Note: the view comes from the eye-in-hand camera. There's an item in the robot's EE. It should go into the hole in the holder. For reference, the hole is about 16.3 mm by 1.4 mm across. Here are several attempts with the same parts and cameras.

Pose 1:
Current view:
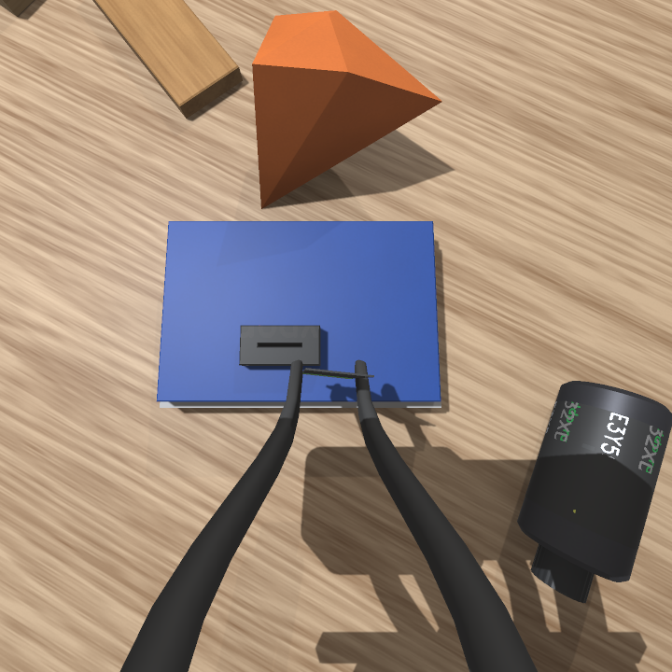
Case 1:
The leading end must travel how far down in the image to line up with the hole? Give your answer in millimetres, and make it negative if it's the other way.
-11.3
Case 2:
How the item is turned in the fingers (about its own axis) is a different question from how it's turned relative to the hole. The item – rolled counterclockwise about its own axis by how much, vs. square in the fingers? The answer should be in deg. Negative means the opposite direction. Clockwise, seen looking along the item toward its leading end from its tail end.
-6.0
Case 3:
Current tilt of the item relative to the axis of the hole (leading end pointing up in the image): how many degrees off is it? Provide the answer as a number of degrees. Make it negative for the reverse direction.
-0.1
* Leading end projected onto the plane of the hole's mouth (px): (325, 375)
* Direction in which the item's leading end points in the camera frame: [-0.10, 0.14, 0.99]

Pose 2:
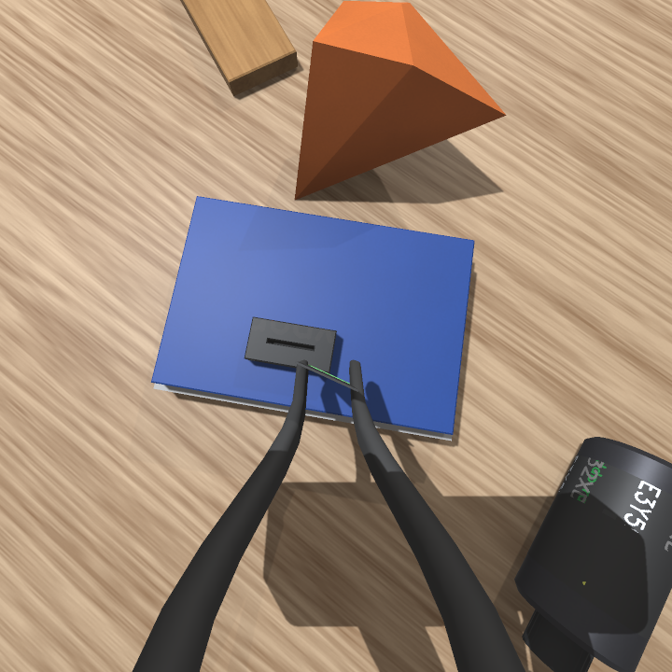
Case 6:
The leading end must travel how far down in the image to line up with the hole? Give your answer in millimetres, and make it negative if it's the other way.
-10.3
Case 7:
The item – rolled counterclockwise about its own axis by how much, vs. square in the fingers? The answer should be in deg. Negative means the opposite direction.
-24.4
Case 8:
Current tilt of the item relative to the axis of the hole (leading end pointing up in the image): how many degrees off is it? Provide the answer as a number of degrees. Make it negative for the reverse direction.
2.6
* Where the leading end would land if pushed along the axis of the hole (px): (328, 374)
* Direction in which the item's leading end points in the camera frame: [0.01, 0.11, 0.99]

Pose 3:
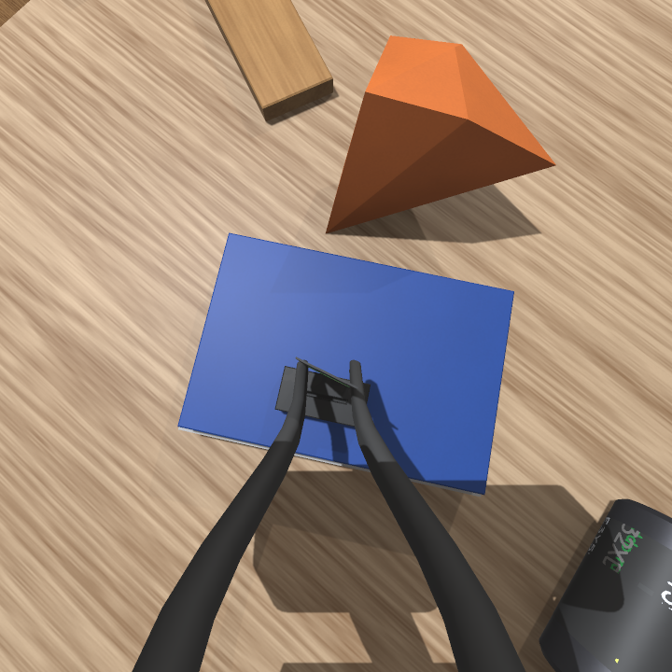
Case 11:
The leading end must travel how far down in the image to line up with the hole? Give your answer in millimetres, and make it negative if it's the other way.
7.1
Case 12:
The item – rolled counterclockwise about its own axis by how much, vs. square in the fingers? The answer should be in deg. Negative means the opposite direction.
-26.0
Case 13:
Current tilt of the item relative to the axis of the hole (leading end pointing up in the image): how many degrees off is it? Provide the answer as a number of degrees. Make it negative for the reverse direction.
-0.1
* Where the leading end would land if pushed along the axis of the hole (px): (327, 375)
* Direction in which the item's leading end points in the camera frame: [0.00, 0.14, 0.99]

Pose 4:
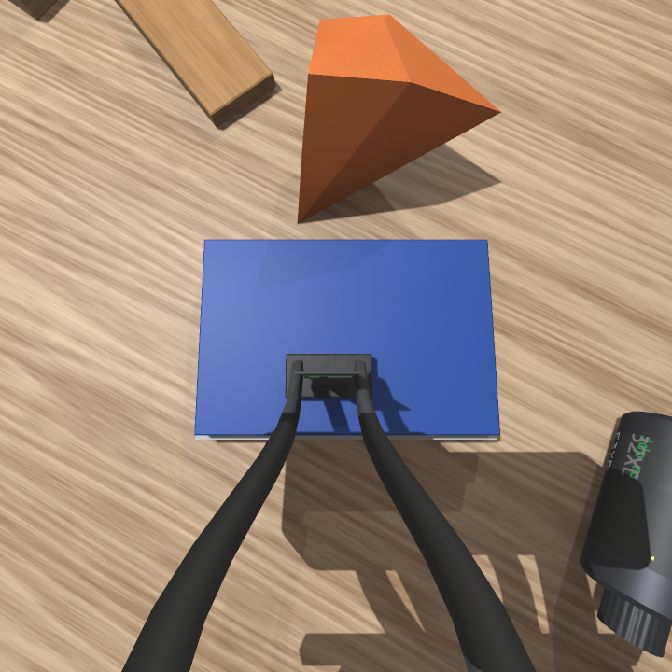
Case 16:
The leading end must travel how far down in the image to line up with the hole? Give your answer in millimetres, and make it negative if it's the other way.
0.0
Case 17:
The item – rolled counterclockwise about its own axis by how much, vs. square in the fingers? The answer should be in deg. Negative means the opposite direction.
0.0
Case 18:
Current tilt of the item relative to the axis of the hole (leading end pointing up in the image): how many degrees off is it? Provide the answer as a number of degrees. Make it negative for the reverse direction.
0.0
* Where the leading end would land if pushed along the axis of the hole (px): (328, 375)
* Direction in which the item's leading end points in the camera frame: [0.00, 0.14, 0.99]

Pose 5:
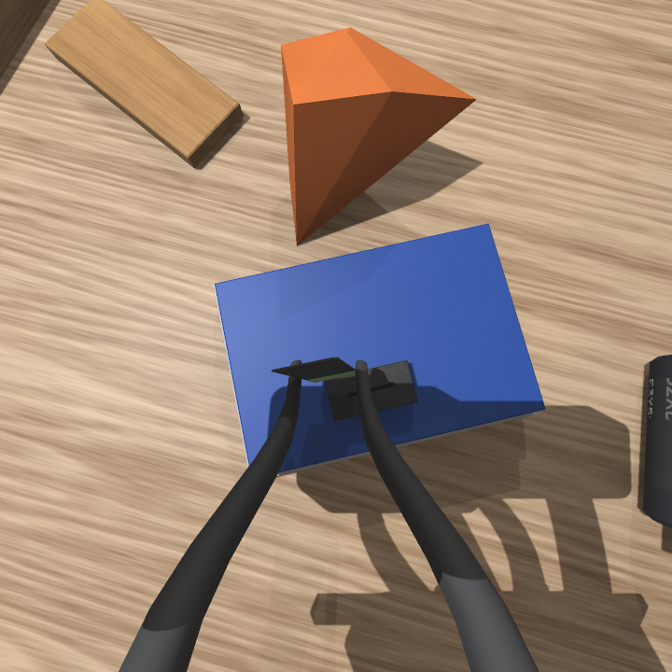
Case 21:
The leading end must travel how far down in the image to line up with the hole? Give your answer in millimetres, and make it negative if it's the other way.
4.5
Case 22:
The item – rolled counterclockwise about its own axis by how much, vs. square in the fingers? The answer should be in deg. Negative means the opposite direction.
9.8
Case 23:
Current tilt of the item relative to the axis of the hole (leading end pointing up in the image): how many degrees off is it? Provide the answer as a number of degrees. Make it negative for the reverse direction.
-3.8
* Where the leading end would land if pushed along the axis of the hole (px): (336, 377)
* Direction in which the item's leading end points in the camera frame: [0.21, 0.20, 0.96]

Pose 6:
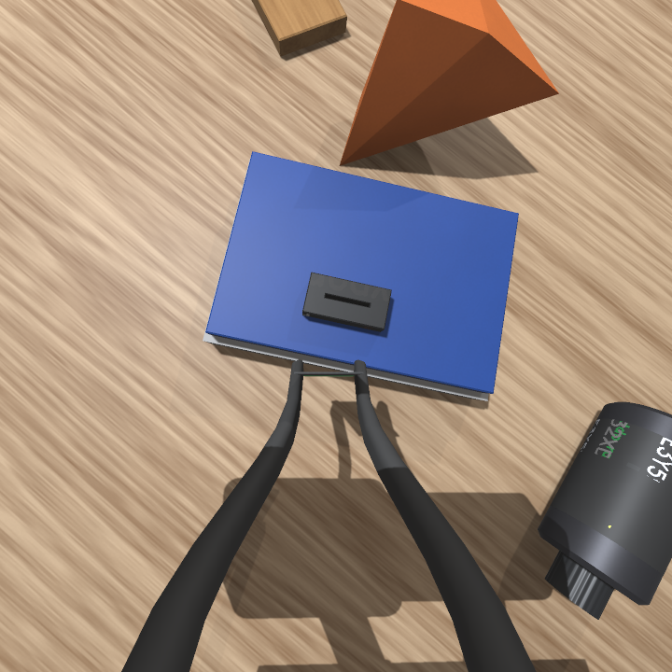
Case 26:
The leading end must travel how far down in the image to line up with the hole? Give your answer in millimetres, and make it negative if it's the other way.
-26.3
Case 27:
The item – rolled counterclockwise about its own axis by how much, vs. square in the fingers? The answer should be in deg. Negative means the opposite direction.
0.0
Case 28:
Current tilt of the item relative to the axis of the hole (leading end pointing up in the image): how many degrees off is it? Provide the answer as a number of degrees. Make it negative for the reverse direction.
-0.7
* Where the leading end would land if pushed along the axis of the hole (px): (328, 375)
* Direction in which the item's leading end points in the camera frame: [0.00, 0.14, 0.99]
